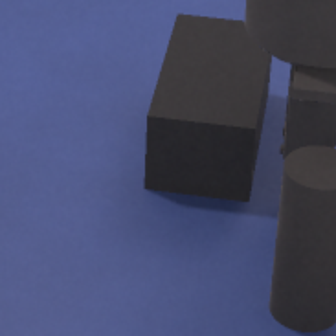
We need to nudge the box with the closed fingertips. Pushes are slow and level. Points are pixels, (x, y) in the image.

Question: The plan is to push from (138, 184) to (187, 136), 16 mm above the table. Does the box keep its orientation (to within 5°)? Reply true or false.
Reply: true
